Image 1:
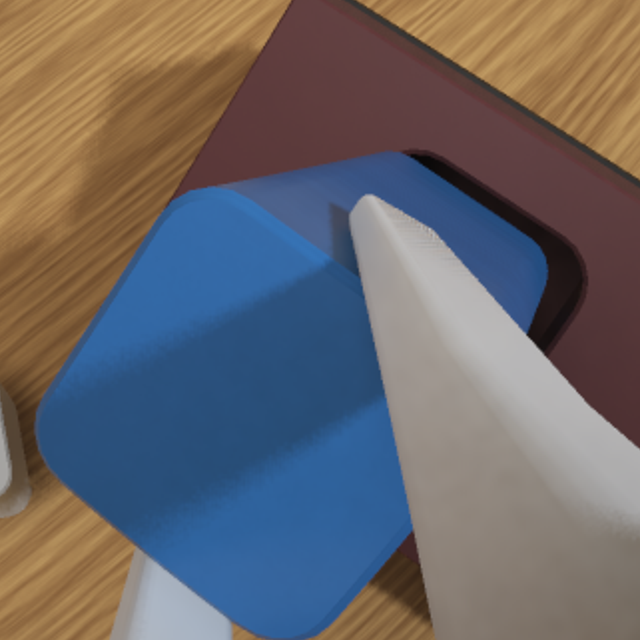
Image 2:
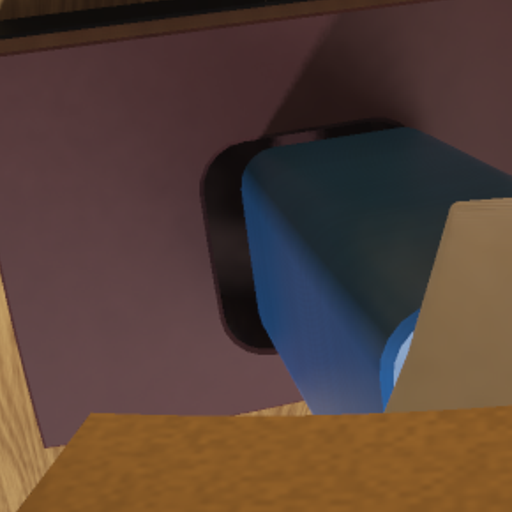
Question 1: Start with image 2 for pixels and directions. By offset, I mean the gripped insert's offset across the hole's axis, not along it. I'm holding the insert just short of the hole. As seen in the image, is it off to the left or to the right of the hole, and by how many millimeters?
To the right, 5 mm
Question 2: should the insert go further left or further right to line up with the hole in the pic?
further left
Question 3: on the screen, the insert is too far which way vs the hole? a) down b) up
b
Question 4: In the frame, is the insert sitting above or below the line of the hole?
Above
